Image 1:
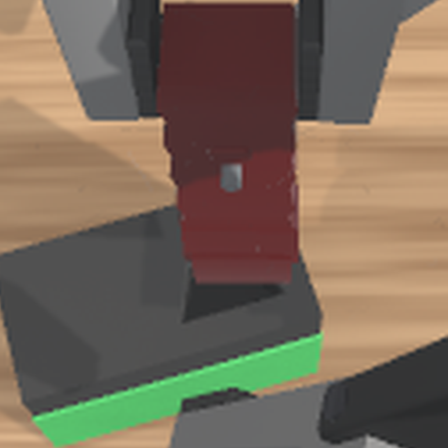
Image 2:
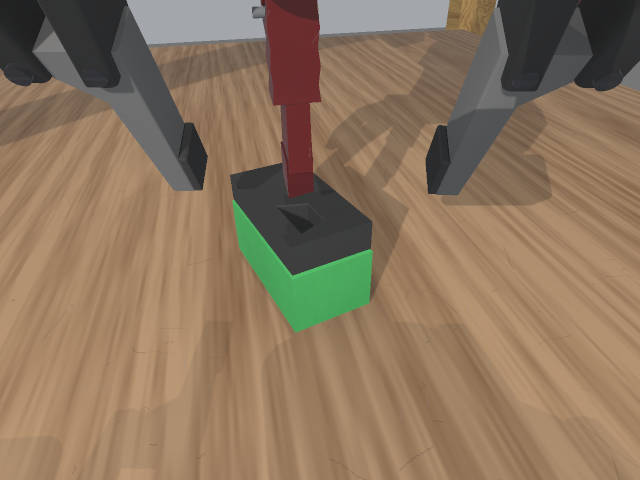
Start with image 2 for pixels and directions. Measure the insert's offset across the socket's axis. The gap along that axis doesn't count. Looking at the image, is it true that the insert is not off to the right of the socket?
Yes

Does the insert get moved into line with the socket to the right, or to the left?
right

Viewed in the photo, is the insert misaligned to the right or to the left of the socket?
Left

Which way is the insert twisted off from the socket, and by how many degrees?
Clockwise, 18°

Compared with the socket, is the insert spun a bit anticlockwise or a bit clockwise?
clockwise

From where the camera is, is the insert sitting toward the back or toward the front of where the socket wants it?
front
